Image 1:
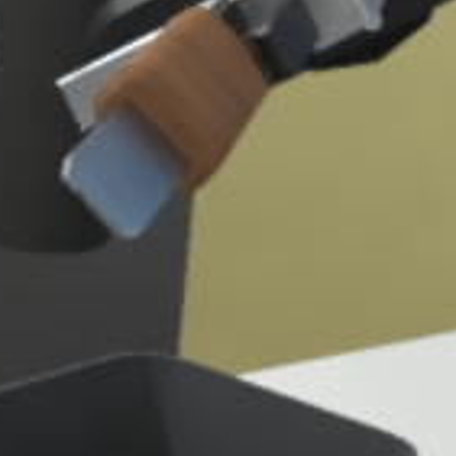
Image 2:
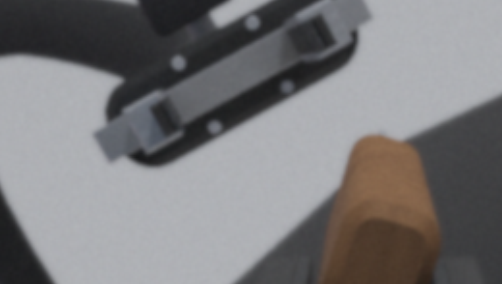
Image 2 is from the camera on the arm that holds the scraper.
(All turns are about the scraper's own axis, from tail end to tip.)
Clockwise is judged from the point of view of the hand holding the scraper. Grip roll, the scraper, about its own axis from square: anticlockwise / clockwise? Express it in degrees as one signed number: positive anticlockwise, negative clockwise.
-17
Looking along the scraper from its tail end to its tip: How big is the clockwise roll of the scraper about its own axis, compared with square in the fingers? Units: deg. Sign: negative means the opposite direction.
17
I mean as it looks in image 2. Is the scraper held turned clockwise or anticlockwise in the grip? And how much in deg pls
Clockwise, 17°
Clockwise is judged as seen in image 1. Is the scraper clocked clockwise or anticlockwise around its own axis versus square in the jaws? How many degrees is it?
Anticlockwise, 17°
